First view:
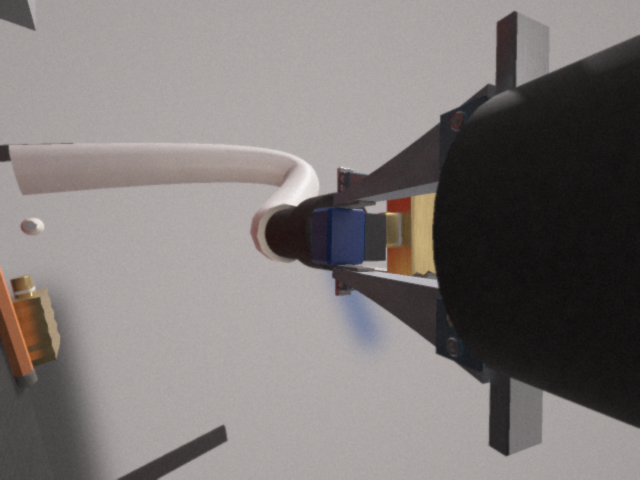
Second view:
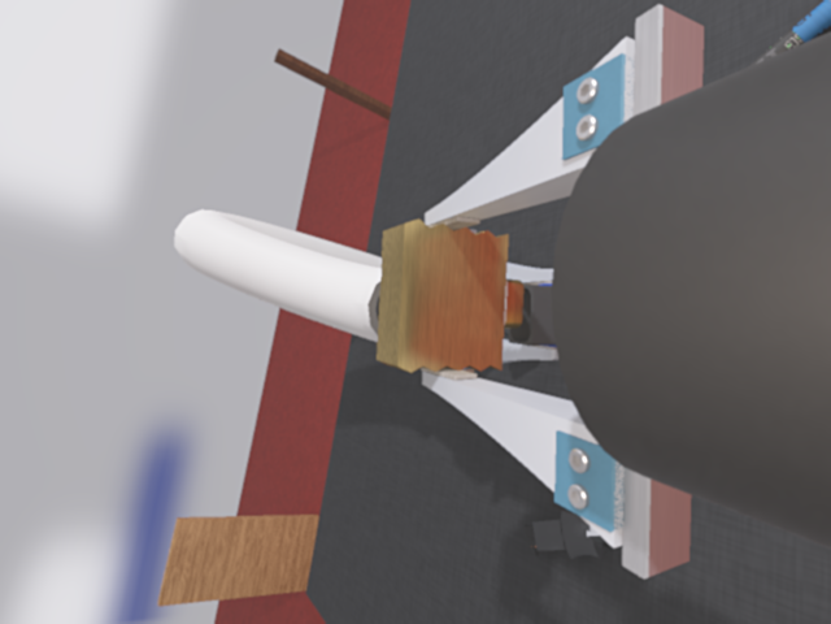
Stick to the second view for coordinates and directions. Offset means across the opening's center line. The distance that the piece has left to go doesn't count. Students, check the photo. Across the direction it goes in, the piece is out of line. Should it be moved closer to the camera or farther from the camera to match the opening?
Farther

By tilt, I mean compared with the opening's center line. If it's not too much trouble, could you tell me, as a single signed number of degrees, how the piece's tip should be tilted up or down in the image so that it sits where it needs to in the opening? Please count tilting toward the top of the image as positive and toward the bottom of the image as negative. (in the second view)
+2°

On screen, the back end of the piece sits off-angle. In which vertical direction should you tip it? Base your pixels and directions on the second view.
Down

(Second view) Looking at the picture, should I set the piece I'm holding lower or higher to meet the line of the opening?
lower
